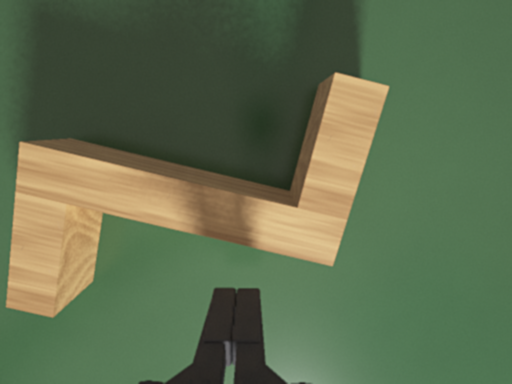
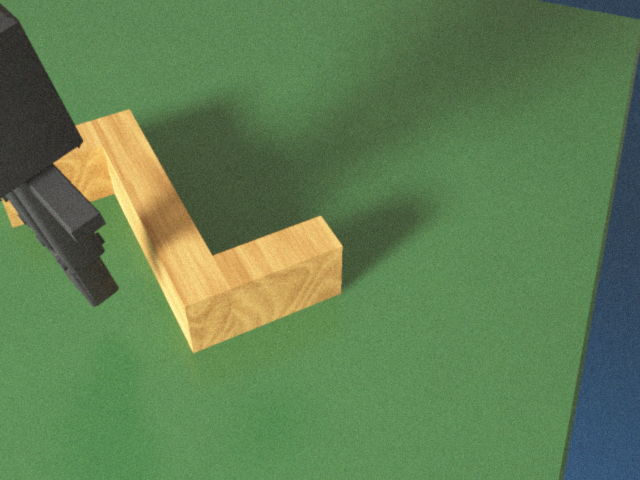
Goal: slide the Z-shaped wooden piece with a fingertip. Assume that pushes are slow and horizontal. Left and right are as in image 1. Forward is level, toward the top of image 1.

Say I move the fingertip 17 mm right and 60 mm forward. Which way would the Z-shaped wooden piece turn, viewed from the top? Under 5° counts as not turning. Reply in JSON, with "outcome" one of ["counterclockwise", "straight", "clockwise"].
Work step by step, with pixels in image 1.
The push goes from [237, 299] to [280, 157].
In image 1, it goes mostly up.
The center of mass is at [190, 196]. Projected to the push's height, it's at [185, 201].
The push's line passes right of the center of mass.
Pushing up, right of the center of mass, turns it counterclockwise.
Answer: {"outcome": "counterclockwise"}
